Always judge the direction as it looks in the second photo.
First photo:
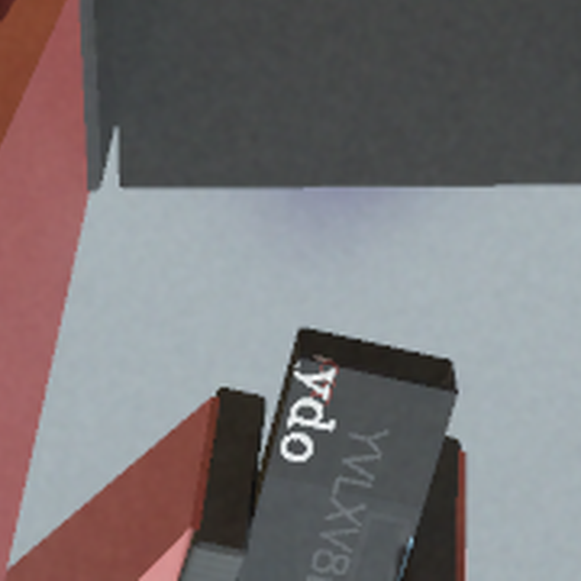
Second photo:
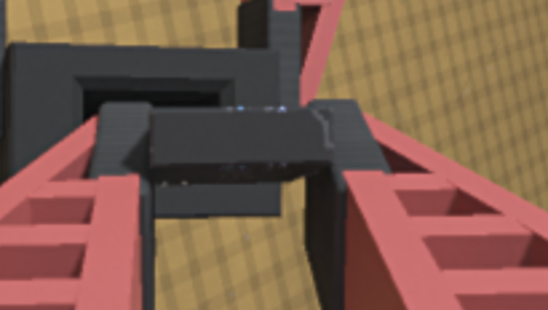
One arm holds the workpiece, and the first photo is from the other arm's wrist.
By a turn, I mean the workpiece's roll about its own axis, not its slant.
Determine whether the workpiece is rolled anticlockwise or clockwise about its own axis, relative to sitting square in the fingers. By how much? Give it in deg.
0.0 degrees
